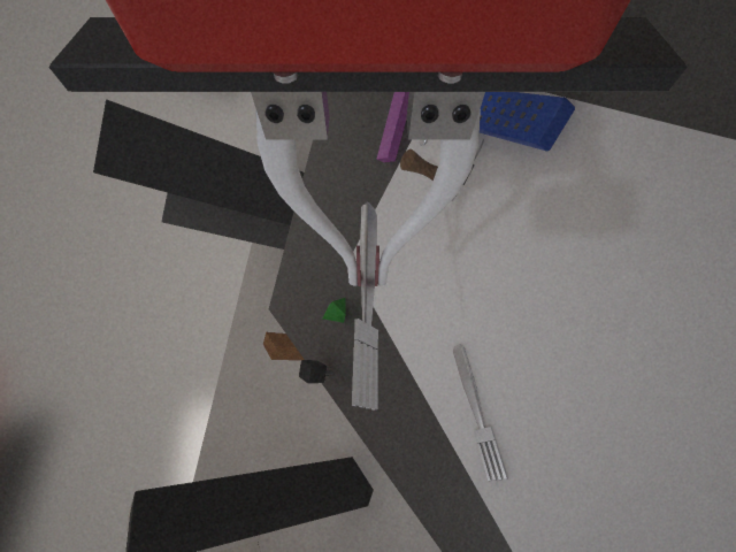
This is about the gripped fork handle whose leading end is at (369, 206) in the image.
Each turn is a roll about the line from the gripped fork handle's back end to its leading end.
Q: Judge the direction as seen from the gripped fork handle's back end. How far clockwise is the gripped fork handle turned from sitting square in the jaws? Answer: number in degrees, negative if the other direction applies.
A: -31

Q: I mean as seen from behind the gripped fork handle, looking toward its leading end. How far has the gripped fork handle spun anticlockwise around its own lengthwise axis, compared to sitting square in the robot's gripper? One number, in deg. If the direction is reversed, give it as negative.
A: 31

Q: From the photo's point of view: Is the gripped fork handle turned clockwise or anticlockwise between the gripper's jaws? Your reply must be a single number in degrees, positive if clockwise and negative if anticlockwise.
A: -31
